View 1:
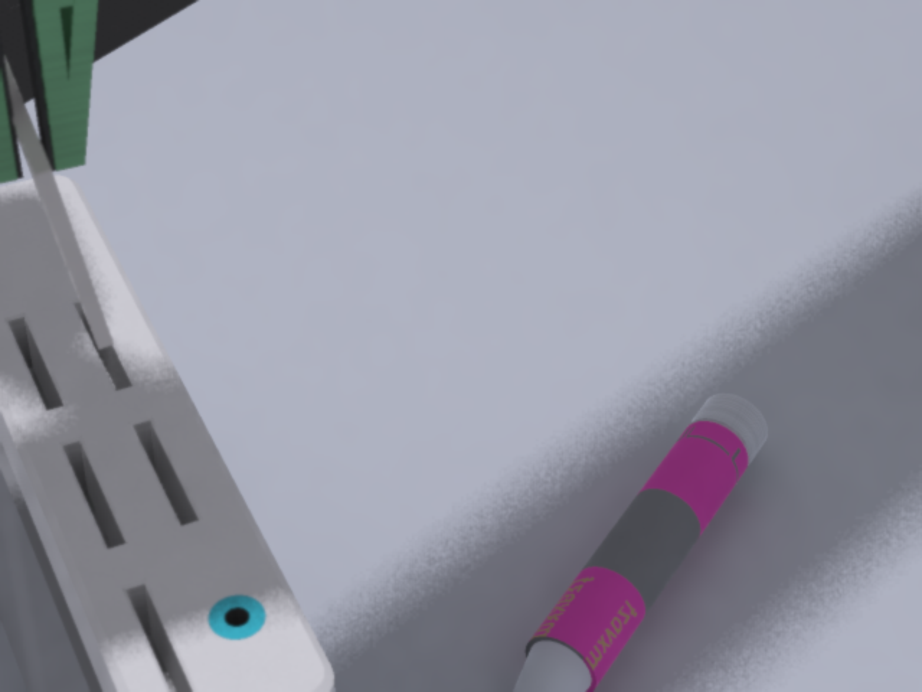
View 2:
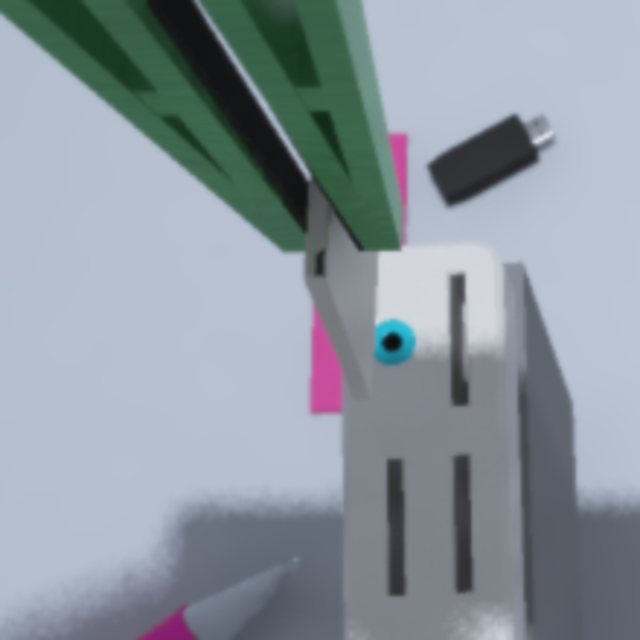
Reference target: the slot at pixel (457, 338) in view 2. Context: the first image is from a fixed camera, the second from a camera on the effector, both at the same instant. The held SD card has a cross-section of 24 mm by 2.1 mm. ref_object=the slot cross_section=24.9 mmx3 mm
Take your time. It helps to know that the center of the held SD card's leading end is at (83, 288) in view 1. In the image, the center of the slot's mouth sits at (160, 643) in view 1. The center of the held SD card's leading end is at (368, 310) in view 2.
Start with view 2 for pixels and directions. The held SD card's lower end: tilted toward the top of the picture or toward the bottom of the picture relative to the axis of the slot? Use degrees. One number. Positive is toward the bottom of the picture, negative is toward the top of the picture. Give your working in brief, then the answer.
Lower end at (368, 310)
20 mm back along its center line: (341, 227)
If it were straight, that would be at (311, 238)
The difference has a component of 11.6 px toward the top of the picture
At about 8.95 px/mm, that's 11.6 / 8.95 = 1.3 mm
Its tail end leans asin(1.3 / 20) = 4° that way, so its lower end points toward the bottom of the picture
Answer: 4
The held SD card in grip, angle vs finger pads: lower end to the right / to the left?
left
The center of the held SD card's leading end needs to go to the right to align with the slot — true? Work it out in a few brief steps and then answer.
Lower end at (368, 310), slot at (457, 338)
Gap along the axis ≈ 56.5 mm
Pushed straight in, it lands at (462, 430)
Its miss has a component of 6.4 px to the right
Scale that way ≈ 5.46 px/mm
Offset = 6.4 / 5.46 = 1.2 mm
Answer: no
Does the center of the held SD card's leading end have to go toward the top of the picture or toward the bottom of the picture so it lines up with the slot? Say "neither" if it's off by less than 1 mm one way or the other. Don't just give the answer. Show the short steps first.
Lower end at (368, 310), slot at (457, 338)
Gap along the axis ≈ 56.5 mm
Pushed straight in, it lands at (462, 430)
Its miss has a component of 92.1 px toward the bottom of the picture
Scale that way ≈ 5.37 px/mm
Offset = 92.1 / 5.37 = 17.2 mm
Answer: up
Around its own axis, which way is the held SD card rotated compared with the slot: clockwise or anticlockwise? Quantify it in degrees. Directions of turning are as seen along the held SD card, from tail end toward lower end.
clockwise, 3°
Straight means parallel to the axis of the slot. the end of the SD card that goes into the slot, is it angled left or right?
left
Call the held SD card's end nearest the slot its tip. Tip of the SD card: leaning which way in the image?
Left
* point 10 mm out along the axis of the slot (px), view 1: (155, 599)
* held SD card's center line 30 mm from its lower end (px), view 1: (23, 124)
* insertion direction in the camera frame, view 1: [-0.03, 0.74, 0.67]
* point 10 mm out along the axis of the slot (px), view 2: (445, 317)
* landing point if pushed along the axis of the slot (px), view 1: (122, 564)
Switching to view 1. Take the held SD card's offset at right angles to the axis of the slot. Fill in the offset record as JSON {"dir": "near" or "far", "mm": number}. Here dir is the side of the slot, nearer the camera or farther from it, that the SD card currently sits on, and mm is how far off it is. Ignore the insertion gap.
{"dir": "far", "mm": 16.7}
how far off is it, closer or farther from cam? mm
farther, 16.7 mm
